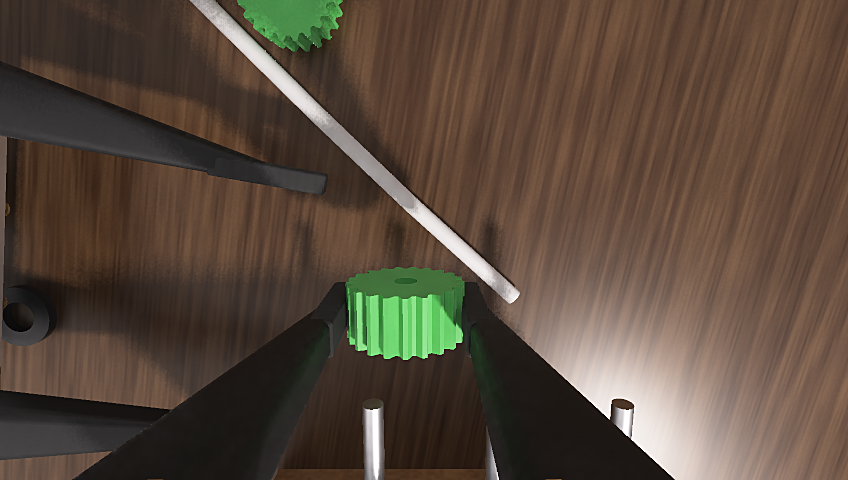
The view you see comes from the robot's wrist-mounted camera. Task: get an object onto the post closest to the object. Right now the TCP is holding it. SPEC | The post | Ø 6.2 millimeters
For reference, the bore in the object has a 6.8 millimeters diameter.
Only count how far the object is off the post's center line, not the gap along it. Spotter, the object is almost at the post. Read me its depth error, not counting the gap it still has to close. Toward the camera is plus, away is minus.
-2.8 mm
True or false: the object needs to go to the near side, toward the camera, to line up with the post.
True
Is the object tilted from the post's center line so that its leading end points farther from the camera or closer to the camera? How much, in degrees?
0°
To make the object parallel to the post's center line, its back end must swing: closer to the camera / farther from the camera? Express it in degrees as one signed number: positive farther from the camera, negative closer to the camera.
0
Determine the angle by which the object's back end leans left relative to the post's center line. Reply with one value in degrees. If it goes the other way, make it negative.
0
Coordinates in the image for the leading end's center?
(405, 334)
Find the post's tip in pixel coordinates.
(372, 404)
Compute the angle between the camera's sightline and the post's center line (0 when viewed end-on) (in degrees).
60
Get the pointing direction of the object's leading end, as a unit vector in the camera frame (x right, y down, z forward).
[0.00, 0.98, 0.18]
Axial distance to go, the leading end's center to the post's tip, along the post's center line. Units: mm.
20.1 mm
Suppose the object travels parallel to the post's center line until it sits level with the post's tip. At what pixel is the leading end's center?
(406, 397)
